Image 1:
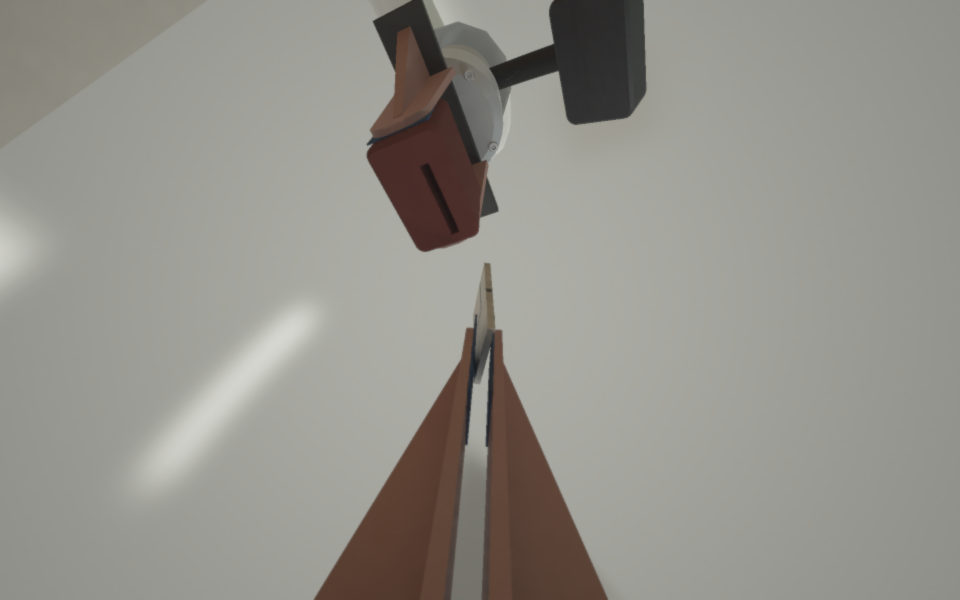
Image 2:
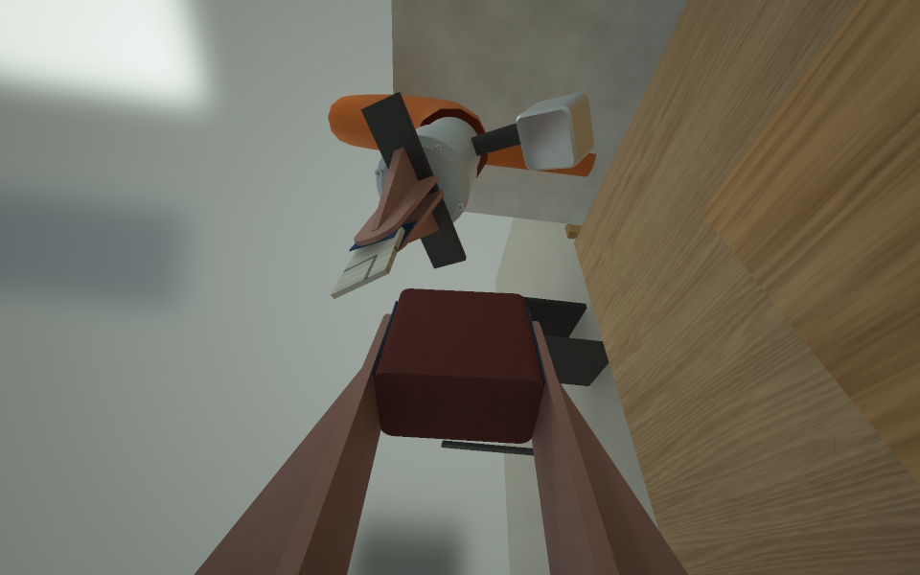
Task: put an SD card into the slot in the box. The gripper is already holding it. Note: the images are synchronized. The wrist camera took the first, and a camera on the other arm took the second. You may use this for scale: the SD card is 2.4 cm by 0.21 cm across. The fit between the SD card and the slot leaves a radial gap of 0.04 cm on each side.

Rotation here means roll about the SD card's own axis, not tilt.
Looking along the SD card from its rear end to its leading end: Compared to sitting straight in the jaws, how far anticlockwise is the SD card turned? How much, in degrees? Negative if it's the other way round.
-7.5
